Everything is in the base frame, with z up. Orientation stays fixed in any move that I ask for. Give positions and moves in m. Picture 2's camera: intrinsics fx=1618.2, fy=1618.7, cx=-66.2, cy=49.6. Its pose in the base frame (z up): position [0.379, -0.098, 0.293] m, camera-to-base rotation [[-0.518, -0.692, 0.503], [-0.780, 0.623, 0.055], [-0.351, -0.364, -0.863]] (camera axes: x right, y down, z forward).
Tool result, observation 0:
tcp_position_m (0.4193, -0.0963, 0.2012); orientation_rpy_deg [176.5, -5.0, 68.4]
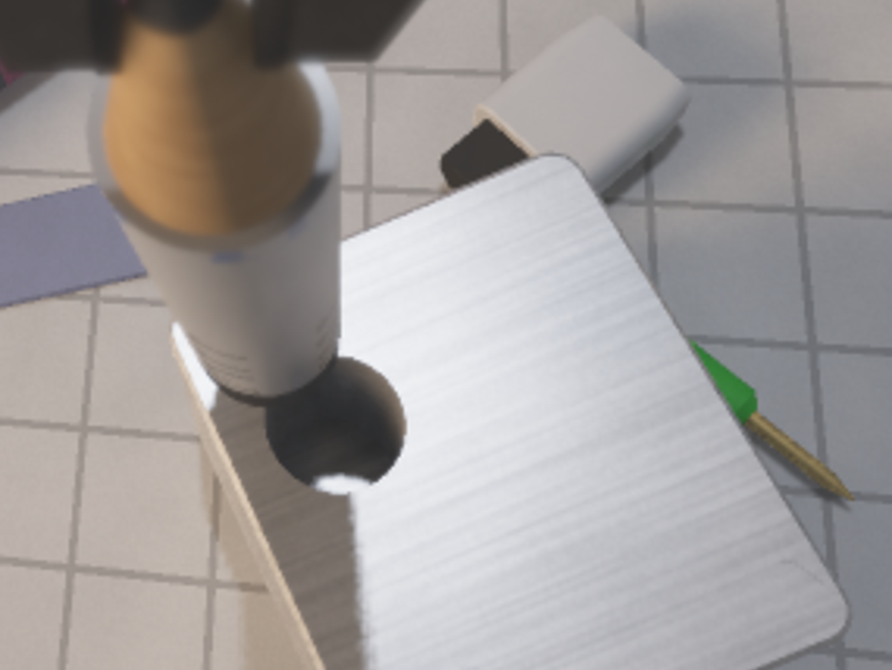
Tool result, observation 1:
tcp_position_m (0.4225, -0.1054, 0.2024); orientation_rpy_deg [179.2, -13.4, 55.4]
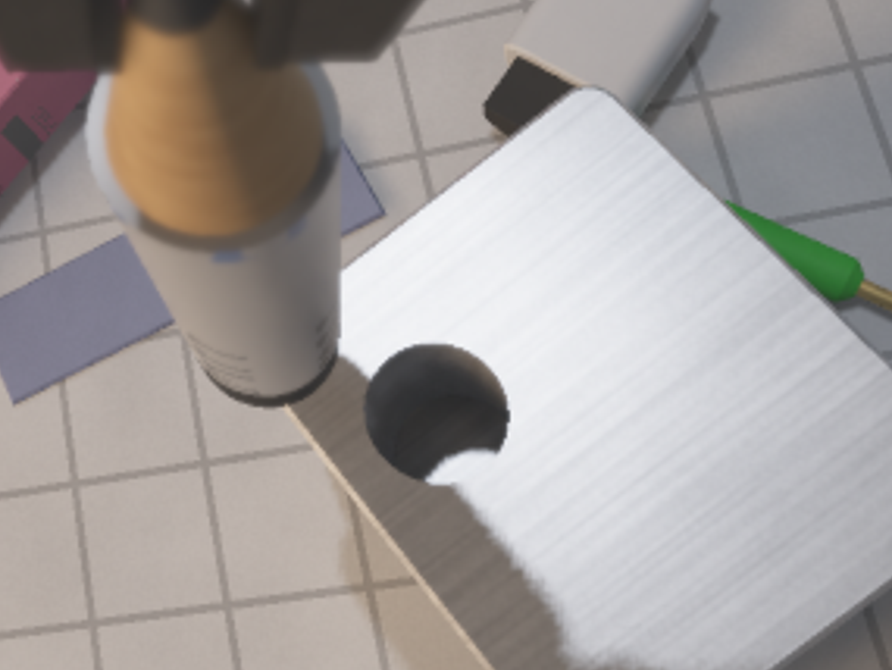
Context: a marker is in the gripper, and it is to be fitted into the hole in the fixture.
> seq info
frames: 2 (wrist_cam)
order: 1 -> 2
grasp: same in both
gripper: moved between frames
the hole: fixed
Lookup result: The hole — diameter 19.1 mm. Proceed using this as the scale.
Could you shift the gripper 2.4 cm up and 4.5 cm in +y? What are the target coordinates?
(0.4225, -0.0604, 0.2264)
